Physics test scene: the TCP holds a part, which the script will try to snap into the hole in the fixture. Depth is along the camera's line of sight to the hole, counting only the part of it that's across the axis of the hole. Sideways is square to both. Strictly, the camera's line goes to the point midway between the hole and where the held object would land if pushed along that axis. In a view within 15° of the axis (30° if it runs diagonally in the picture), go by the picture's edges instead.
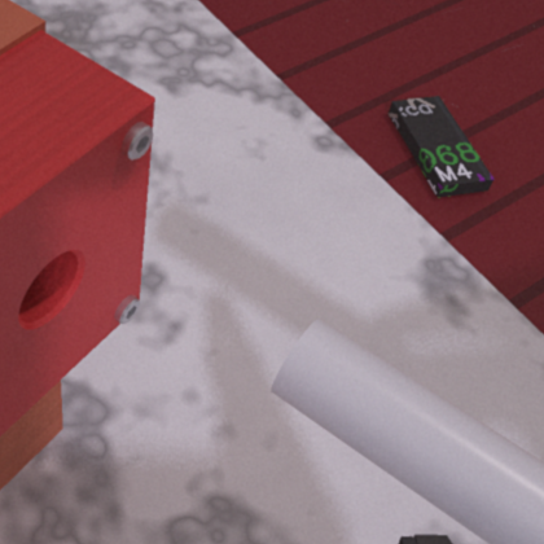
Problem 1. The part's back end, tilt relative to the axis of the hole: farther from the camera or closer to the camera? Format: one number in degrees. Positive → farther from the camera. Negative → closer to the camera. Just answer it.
2
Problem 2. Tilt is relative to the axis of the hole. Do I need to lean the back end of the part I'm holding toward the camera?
Yes.
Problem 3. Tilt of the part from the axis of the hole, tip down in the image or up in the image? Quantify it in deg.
Down, 1°
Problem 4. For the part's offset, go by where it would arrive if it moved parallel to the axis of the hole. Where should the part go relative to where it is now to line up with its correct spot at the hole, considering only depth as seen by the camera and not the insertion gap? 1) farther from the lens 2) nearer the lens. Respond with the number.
2
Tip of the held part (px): (296, 355)
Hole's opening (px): (52, 290)
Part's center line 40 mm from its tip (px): (525, 509)
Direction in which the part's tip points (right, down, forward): [-0.77, -0.50, 0.40]
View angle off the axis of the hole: 65°
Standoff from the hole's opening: 39.4 mm
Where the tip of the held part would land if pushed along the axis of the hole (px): (119, 232)
